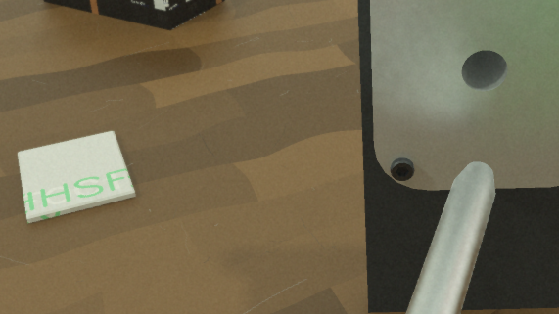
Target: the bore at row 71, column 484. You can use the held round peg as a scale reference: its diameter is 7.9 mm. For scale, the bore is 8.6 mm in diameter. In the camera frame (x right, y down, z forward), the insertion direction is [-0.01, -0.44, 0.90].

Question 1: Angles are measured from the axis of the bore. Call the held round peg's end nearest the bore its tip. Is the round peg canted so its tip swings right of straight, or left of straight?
Right
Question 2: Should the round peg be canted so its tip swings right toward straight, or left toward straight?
Left
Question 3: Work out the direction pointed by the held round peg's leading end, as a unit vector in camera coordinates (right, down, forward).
[0.30, -0.54, 0.78]
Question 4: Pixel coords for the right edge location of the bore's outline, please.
(507, 65)
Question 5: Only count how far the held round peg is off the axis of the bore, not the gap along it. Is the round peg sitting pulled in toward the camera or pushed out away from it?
Pushed out away from the camera, 14.3 mm.
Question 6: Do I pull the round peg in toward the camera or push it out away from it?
Pull it in toward the camera, 14.3 mm.
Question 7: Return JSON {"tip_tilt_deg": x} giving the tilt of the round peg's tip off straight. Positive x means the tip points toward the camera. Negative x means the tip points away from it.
{"tip_tilt_deg": 3}
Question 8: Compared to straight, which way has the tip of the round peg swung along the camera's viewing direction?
Toward the camera
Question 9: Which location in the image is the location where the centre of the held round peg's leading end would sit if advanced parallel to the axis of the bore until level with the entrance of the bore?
(472, 140)
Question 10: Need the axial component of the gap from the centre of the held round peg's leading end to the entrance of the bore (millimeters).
11.3
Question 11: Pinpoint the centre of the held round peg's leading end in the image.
(479, 172)
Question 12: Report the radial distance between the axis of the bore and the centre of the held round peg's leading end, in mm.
15.3
